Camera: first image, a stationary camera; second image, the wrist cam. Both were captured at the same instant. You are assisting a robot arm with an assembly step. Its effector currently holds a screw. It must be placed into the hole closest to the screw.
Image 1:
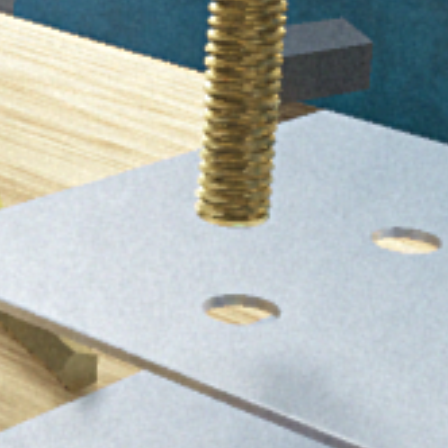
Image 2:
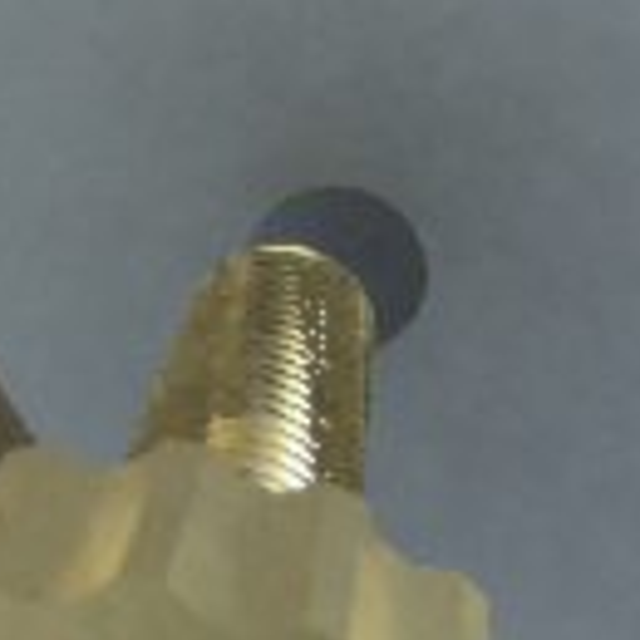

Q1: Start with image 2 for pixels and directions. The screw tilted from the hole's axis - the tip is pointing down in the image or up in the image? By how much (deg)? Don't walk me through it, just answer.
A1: 0°

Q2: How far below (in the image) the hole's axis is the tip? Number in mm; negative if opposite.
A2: 0

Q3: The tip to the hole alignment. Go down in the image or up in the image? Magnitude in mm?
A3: 0 mm
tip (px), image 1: (232, 215)
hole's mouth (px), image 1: (241, 309)
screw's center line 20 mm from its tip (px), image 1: (239, 122)
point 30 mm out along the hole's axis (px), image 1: (251, 172)
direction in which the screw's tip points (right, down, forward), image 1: [-0.07, 0.97, 0.24]
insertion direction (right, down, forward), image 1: [-0.07, 0.97, 0.24]
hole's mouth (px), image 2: (334, 276)
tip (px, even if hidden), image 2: (281, 334)
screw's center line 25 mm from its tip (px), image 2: (255, 431)
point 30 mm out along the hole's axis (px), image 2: (316, 371)
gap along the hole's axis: 21 mm
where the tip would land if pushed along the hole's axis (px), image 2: (297, 272)
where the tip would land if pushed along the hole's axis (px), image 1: (225, 310)
